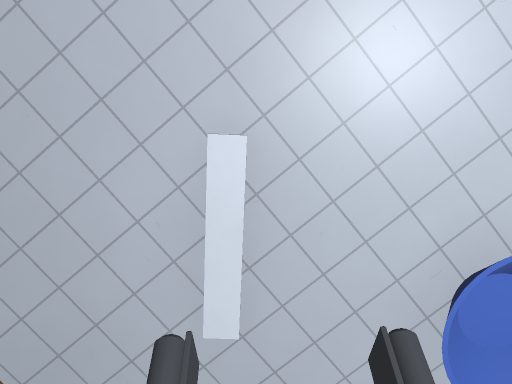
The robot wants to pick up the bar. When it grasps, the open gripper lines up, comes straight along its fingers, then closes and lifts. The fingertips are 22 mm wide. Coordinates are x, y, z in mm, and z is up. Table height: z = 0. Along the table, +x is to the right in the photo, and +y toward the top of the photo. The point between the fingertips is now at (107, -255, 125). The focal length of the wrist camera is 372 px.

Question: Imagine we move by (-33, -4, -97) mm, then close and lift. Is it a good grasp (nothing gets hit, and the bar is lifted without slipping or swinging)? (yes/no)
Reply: no

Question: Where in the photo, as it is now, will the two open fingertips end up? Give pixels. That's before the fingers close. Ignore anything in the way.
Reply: (163, 258) and (264, 256)

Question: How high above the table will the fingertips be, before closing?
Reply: 28 mm
